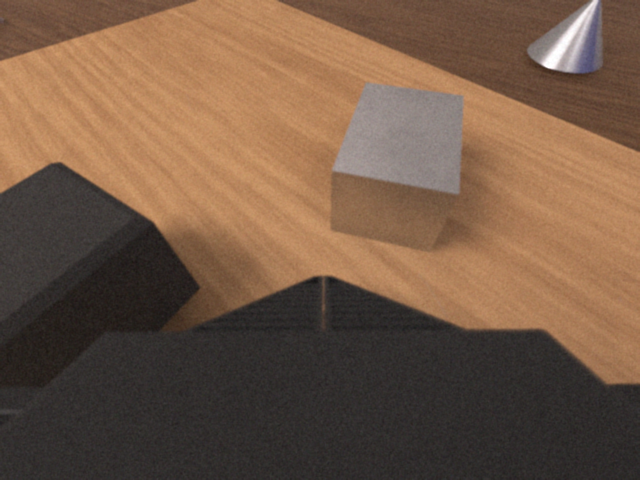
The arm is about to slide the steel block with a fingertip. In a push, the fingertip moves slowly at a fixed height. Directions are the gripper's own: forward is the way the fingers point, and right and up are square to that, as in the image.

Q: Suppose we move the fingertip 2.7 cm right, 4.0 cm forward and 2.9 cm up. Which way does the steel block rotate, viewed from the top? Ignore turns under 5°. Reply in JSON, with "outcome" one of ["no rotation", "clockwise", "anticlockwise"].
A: {"outcome": "no rotation"}

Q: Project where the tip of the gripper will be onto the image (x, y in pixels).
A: (382, 187)

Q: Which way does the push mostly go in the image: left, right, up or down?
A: up

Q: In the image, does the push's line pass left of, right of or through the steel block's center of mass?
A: Through it

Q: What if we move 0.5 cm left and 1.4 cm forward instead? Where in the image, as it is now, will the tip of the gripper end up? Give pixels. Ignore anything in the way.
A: (310, 272)

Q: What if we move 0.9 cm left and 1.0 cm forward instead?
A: (299, 277)

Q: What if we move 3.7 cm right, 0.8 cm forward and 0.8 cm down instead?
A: (419, 296)
